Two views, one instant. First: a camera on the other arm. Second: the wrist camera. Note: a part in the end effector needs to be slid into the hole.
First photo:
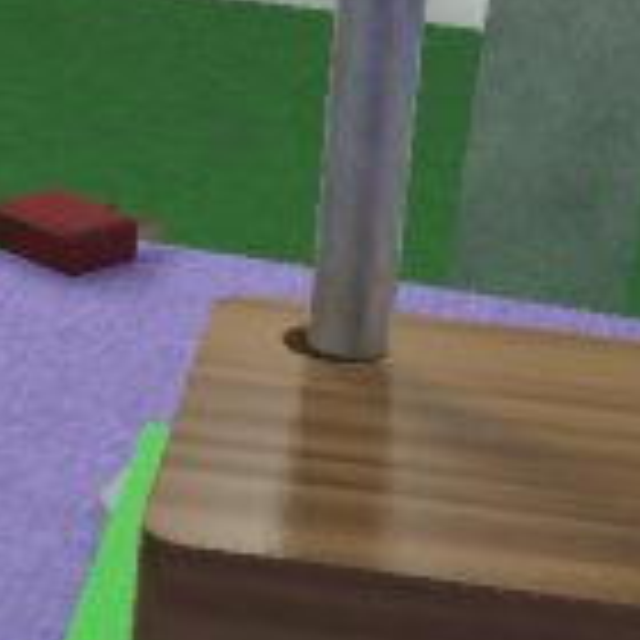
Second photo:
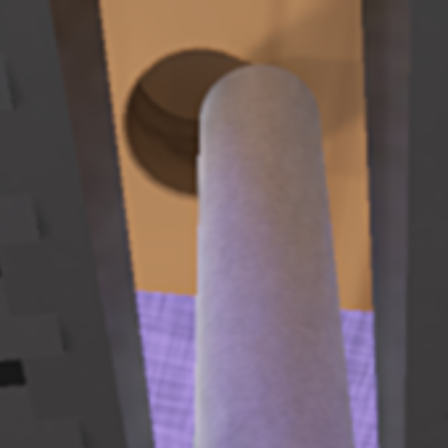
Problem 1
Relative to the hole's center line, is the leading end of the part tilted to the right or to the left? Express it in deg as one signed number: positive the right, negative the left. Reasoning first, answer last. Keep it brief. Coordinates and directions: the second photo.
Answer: Leading end at (260, 123)
30 mm back along its center line: (269, 323)
If it were straight, that would be at (275, 312)
The difference has a component of 6.9 px to the left
At about 14.88 px/mm, that's 6.9 / 14.88 = 0.5 mm
Its tail end leans asin(0.5 / 30) = 1° that way, so its leading end points to the right
=> 1

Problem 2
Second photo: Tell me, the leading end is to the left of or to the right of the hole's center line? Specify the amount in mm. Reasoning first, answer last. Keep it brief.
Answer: Leading end at (260, 123), hole at (201, 126)
Gap along the axis ≈ 1.9 mm
Pushed straight in, it lands at (259, 113)
Its miss has a component of 58.1 px to the right
Scale that way ≈ 12.09 px/mm
Offset = 58.1 / 12.09 = 4.8 mm
=> Right, 4.8 mm

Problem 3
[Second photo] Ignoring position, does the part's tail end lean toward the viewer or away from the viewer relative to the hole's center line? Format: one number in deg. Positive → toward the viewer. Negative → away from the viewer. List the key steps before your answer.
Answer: Leading end at (260, 123)
30 mm back along its center line: (269, 323)
If it were straight, that would be at (275, 312)
The difference has a component of 10.9 px away from the viewer
At about 13.09 px/mm, that's 10.9 / 13.09 = 0.8 mm
Its tail end leans asin(0.8 / 30) = 2° that way, so its leading end points toward the viewer
=> -2

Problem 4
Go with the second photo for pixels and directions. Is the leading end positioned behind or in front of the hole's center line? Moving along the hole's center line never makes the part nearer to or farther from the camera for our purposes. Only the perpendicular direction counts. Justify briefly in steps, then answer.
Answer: The second photo: leading end at (260, 123), hole at (201, 126)
The first photo: leading end at (349, 342), hole at (335, 343)
Let g be the gap along the axis, d the offset away from the second photo's camera, and s the offset to the right in the second photo
s ≈ 4.8 mm
In the second photo it looks -0.2 mm out along the axis: 0.4 g + 0.91 d - 0.04 s = -0.2
In the first photo it looks 0.2 mm out along the axis: 0.94 g - 0.05 d - 0.34 s = 0.2
Solving: g = 1.9 mm, d = -0.8 mm
=> In front
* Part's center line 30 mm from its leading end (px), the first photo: (372, 91)
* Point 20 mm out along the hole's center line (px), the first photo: (355, 183)
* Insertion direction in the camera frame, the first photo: [-0.07, 0.92, 0.39]
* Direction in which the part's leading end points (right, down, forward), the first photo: [-0.04, 0.92, 0.38]
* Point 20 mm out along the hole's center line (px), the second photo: (203, 242)
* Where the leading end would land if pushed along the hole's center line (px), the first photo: (347, 358)

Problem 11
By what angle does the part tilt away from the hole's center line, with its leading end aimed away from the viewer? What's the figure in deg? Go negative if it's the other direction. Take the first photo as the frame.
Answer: -1

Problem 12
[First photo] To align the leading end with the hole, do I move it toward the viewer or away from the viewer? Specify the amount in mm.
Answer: Away, 4.6 mm

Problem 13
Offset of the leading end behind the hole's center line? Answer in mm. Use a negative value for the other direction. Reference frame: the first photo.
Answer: -4.6
